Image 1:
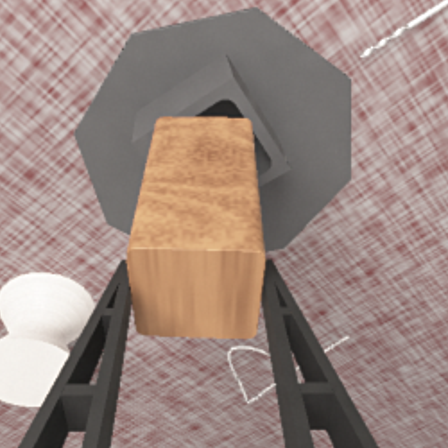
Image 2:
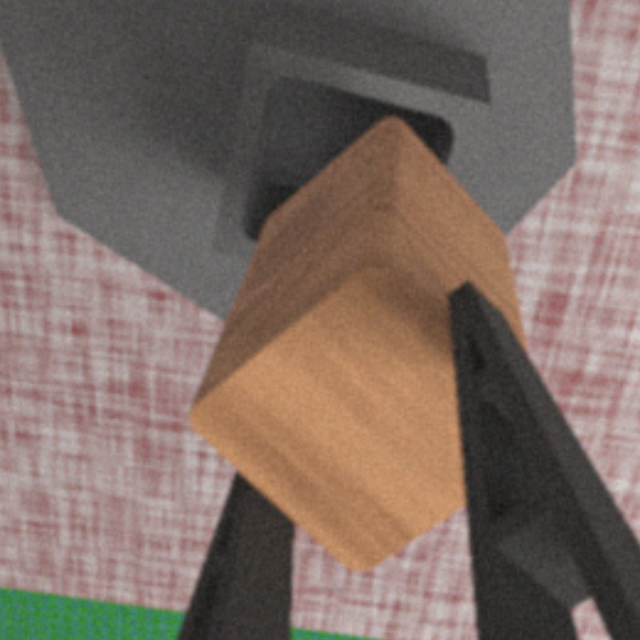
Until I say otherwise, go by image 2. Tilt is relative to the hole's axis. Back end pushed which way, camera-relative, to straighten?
Away from the camera.
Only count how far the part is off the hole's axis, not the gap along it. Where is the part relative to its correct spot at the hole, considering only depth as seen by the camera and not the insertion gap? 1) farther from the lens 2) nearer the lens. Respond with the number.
1
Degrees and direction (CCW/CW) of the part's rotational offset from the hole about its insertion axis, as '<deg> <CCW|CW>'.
33 CW
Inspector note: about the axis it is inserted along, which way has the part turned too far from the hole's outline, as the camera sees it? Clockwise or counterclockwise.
clockwise
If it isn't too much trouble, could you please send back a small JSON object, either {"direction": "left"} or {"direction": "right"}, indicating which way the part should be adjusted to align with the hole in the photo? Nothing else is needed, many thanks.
{"direction": "left"}
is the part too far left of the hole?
no
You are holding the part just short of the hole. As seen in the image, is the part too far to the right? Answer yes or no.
Yes
